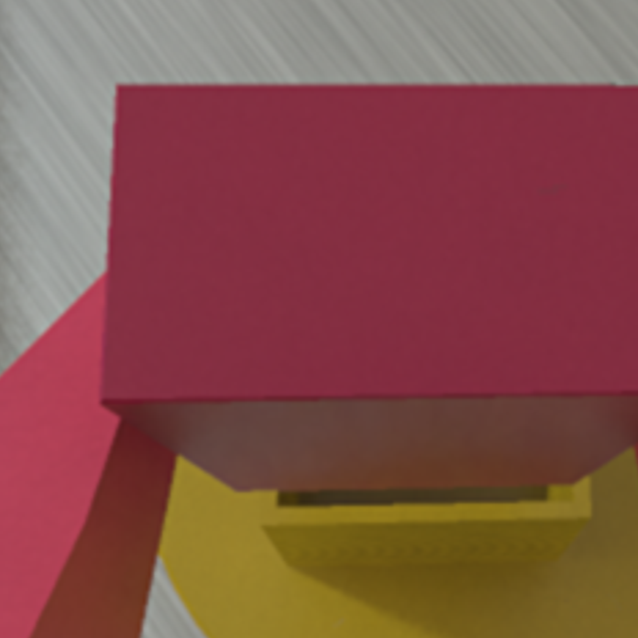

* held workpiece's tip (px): [405, 396]
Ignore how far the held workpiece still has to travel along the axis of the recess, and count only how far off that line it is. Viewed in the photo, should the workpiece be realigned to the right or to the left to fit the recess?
Right
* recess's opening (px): [425, 419]
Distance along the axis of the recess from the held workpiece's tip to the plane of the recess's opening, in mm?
Can't tell exactly when looking along the axis: probably 28 to 47 mm. A look from the side would settle it.
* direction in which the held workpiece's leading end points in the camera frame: [-0.07, 0.26, 0.96]
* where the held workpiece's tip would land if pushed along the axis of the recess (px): [406, 456]
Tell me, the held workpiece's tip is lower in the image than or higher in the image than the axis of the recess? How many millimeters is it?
lower, 4.8 mm
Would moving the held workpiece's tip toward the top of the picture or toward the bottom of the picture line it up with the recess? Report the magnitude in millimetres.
up, 4.8 mm
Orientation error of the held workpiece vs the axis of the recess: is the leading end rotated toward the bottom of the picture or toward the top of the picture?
up
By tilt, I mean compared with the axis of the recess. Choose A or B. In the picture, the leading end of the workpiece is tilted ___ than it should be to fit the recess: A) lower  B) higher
B
